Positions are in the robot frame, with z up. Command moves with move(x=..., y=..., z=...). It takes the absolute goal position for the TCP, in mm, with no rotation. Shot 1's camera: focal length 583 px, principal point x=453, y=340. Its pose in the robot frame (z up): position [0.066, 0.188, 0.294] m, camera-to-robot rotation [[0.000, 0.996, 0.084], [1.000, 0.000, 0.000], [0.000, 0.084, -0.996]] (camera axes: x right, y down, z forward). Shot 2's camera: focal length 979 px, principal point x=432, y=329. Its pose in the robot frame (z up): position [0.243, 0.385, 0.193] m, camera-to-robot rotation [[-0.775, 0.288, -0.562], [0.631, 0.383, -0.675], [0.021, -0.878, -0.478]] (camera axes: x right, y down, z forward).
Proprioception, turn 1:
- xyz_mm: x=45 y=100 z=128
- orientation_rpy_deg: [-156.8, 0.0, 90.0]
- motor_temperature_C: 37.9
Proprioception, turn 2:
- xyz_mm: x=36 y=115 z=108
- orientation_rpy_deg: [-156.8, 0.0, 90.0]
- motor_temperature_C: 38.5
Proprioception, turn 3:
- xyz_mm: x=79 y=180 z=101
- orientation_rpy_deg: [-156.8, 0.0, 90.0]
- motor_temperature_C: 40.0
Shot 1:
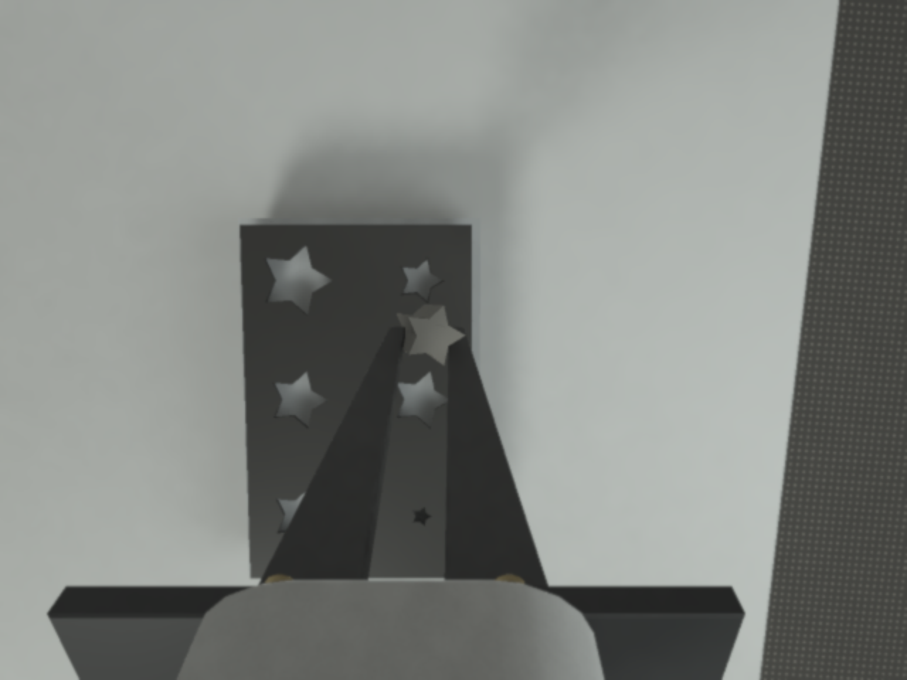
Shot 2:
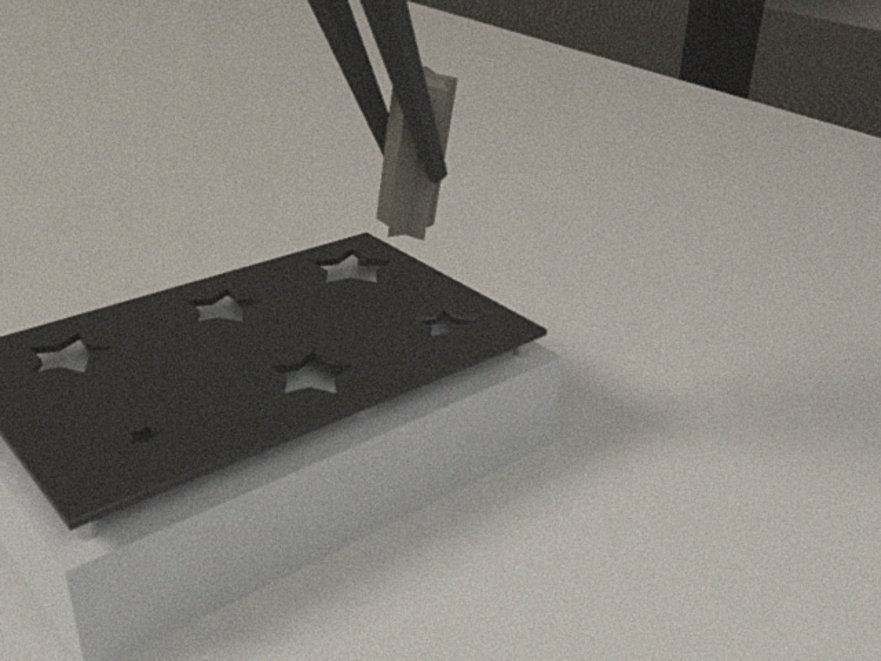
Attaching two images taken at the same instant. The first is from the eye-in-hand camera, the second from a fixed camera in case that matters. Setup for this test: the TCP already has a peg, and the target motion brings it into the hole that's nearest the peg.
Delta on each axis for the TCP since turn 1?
x=34 y=80 z=-27
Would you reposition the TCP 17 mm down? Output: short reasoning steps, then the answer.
Now at x=79 y=180 z=101
Move by x=0 y=0 z=-17
x: 79 + 0 = 79
y: 180 + 0 = 180
z: 101 - 17 = 84
=> move(x=79, y=180, z=84)
